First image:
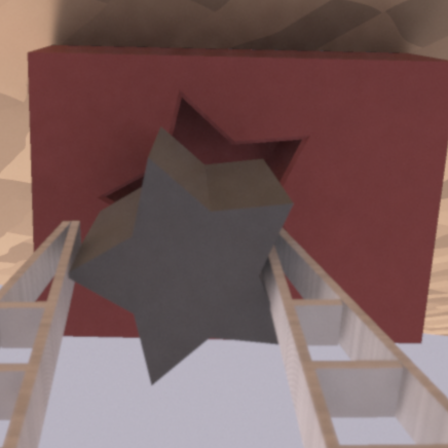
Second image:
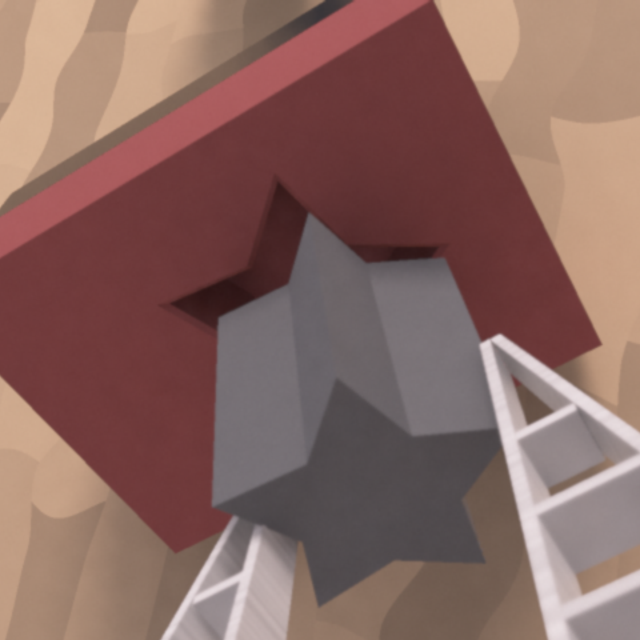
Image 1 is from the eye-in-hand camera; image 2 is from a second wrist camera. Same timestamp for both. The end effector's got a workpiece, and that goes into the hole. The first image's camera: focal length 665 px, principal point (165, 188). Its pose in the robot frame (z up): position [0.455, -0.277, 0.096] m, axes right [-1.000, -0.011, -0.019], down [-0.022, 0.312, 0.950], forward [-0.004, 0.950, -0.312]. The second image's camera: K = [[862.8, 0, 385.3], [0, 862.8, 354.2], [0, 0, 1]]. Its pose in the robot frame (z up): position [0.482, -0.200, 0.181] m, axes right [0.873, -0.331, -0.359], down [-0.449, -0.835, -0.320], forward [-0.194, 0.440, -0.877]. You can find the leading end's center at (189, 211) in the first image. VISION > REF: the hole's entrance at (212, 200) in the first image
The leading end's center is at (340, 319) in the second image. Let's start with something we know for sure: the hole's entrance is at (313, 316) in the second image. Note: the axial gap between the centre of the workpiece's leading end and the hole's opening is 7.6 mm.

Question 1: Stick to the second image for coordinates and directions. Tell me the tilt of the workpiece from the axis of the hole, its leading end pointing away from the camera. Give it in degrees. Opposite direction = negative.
-2

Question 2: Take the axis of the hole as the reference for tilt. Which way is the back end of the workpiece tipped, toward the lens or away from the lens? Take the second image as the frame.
Away from the lens

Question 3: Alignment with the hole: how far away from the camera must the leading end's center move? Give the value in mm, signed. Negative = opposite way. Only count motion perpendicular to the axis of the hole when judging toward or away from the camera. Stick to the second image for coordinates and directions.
3.4

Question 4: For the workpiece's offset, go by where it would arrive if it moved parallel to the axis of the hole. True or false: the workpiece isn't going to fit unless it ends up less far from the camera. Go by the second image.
False
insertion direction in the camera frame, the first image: [0.00, -0.26, 0.97]
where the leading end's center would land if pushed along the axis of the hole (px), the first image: (188, 202)

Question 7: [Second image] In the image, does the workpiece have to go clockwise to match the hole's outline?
Yes.

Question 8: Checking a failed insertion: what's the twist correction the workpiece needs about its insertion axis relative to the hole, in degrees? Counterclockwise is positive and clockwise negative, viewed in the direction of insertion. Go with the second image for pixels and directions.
-2°
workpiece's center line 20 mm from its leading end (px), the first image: (189, 233)
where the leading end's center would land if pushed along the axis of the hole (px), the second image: (339, 298)
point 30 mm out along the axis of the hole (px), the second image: (316, 409)
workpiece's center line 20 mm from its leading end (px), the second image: (353, 384)
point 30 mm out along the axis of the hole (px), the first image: (221, 240)

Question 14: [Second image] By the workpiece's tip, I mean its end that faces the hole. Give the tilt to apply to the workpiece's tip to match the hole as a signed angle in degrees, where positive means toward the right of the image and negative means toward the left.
+3°

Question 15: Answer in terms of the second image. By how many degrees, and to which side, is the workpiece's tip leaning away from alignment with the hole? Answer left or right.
3 degrees, left

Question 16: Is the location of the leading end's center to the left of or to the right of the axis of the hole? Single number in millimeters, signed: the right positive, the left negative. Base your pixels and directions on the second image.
4.8

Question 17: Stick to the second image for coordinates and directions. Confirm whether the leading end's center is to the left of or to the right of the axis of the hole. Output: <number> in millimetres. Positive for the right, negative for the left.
4.8
